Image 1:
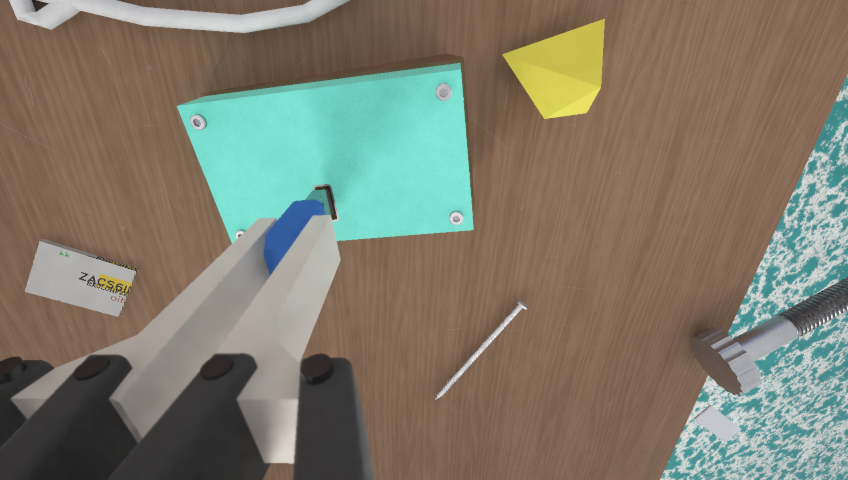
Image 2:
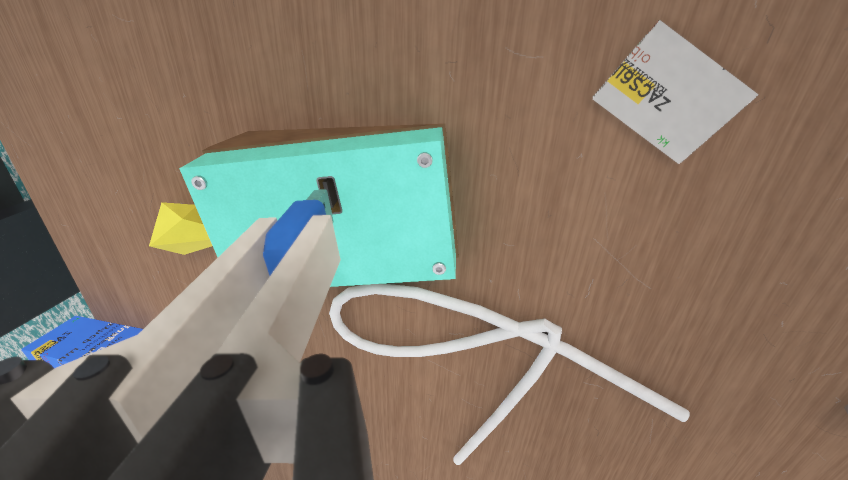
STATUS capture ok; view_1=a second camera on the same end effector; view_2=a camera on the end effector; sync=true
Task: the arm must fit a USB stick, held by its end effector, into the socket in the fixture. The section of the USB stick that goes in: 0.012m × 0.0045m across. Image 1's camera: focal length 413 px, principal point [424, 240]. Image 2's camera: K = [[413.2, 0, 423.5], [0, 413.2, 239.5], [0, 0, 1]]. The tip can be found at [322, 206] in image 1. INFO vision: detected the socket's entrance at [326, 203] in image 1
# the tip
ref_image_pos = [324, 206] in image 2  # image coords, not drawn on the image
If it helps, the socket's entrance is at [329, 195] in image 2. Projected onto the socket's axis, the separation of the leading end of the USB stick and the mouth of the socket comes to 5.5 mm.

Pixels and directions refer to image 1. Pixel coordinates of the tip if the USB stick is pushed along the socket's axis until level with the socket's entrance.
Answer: [327, 199]
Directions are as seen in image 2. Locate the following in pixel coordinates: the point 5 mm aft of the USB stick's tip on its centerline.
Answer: [319, 212]
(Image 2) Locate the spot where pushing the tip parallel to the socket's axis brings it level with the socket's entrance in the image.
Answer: [328, 199]
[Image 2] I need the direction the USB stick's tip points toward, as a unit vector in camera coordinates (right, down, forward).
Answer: [0.08, -0.49, 0.87]
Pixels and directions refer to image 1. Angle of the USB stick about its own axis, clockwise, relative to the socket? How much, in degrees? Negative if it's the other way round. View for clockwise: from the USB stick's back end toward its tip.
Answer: 2
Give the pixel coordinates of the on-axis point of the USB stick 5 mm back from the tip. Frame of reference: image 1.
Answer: [318, 212]
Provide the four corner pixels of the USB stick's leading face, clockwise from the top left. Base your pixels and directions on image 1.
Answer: [312, 190], [325, 189], [332, 222], [319, 223]
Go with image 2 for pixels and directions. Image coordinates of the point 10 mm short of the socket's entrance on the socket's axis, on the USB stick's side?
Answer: [321, 208]
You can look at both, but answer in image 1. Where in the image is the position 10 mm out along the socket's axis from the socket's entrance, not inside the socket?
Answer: [317, 216]
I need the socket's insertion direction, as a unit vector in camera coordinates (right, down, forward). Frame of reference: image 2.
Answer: [0.08, -0.49, 0.87]
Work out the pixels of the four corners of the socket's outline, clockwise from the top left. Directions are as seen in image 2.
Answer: [317, 179], [332, 177], [341, 212], [326, 213]
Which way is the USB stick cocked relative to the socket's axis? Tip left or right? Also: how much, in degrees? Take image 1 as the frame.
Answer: 0°
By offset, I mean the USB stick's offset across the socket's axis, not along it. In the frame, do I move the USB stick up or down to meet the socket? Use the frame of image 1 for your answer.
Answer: down
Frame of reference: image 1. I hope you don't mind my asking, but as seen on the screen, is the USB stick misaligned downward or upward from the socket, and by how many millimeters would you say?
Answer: Upward, 1.4 mm
